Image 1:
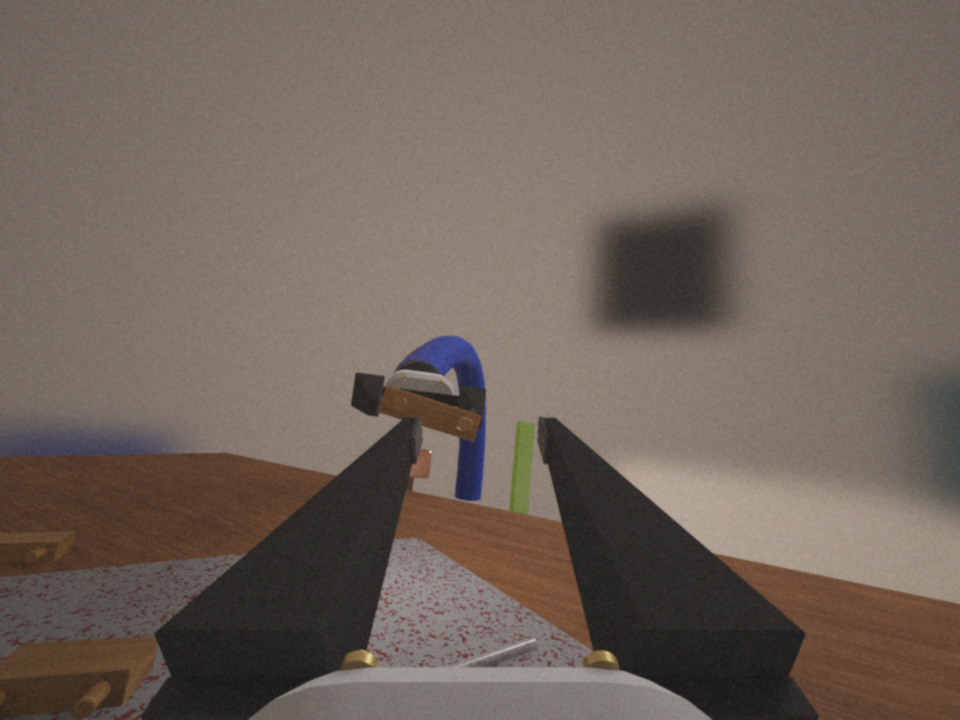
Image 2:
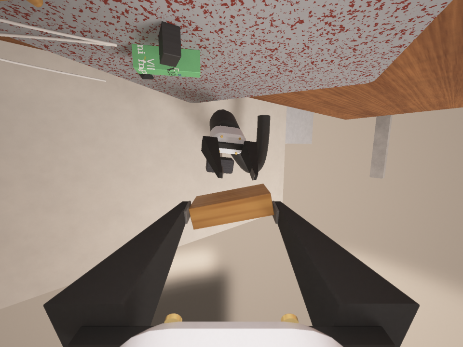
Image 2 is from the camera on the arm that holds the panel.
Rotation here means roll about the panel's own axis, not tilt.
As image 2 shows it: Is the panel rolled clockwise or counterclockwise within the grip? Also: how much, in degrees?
11.1° counterclockwise

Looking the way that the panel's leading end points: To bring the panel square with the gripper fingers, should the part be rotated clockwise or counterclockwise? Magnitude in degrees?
11.1° clockwise
